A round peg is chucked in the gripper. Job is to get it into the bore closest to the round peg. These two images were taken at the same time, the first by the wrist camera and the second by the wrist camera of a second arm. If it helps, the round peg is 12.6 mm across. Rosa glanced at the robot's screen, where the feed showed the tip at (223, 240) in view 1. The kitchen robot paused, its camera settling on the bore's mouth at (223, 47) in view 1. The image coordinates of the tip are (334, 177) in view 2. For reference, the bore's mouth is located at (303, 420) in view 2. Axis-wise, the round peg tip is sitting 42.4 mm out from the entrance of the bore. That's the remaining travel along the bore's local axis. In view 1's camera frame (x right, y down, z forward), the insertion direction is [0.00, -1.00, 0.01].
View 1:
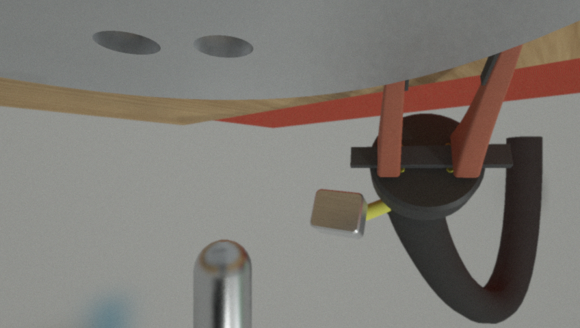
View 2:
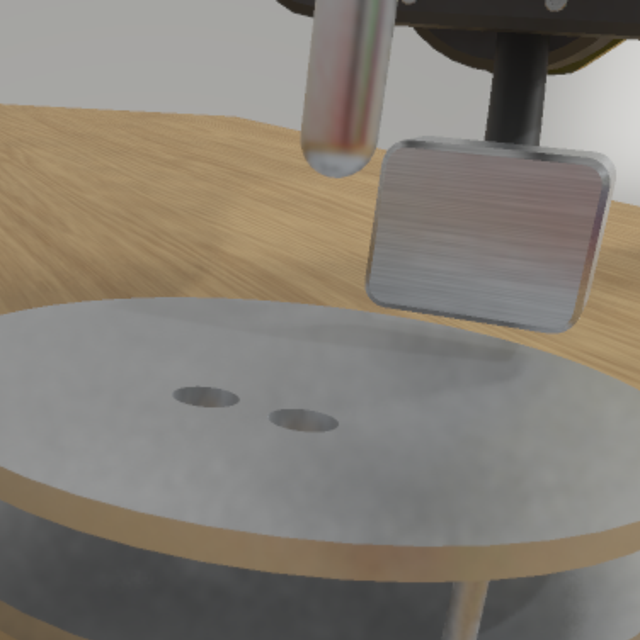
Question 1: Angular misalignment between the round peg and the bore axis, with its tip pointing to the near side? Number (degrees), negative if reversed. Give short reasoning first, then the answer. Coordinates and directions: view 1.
Tip at (223, 240)
10 mm back along its center line: (223, 286)
If it were straight, that would be at (223, 286)
The difference has a component of 0.1 px to the far side
At about 1.74 px/mm, that's 0.1 / 1.74 = 0.1 mm
Its back end leans asin(0.1 / 10) = 1° that way, so its tip points to the near side
So: 1
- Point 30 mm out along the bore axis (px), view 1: (223, 184)
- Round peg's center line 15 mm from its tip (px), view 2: (346, 79)
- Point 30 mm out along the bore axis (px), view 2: (324, 252)
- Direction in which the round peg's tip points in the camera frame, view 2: [-0.06, 0.91, 0.40]
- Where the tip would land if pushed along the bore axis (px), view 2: (302, 420)
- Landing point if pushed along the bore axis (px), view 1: (223, 47)
